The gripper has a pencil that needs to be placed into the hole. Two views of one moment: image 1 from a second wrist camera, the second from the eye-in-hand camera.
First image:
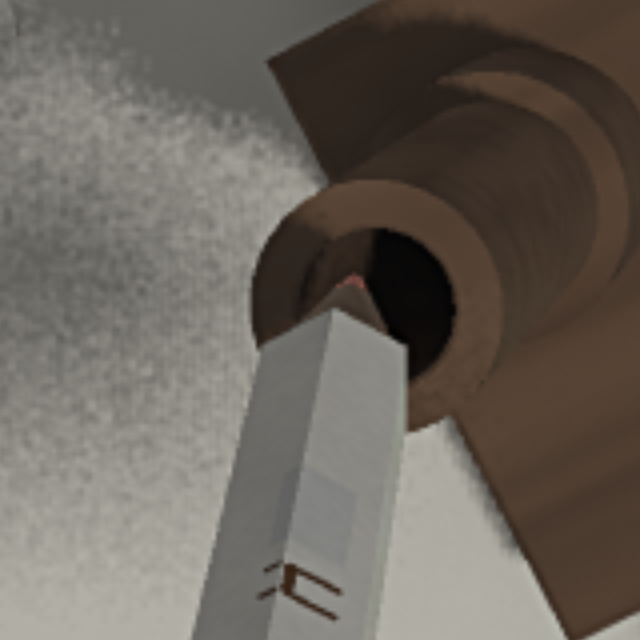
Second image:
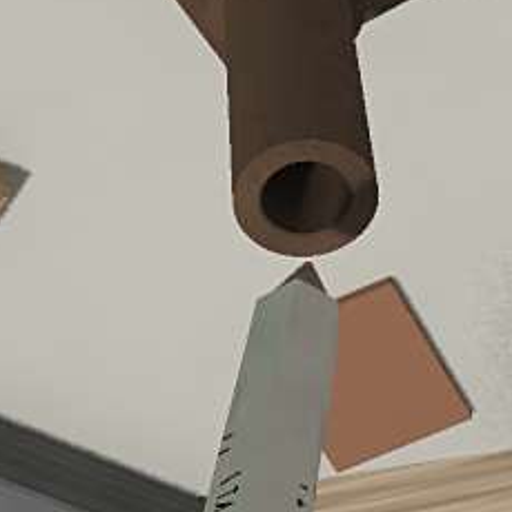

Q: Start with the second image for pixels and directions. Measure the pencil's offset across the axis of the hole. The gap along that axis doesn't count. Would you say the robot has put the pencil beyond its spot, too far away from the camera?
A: Yes

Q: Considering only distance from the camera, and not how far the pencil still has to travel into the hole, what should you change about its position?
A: Move it closer to the camera

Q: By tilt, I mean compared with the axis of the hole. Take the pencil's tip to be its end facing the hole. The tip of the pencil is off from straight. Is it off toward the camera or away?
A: away

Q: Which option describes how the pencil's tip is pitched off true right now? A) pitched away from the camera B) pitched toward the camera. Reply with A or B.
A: A

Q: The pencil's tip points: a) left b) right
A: b
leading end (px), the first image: (354, 281)
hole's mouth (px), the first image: (375, 308)
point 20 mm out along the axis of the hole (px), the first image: (292, 379)
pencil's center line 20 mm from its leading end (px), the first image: (321, 455)
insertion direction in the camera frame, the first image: [0.14, -0.03, 0.99]
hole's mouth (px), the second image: (306, 199)
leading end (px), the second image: (308, 264)
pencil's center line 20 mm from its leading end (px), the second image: (289, 359)
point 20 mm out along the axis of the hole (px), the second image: (319, 331)
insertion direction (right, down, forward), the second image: [-0.12, -0.52, 0.85]
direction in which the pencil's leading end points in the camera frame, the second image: [0.01, -0.28, 0.96]
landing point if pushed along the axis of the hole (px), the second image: (304, 221)
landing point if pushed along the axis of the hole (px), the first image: (380, 260)

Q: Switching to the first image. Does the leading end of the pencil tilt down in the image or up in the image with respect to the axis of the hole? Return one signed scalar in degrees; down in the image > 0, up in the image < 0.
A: -15

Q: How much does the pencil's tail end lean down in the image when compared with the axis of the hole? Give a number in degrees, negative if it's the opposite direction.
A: 15
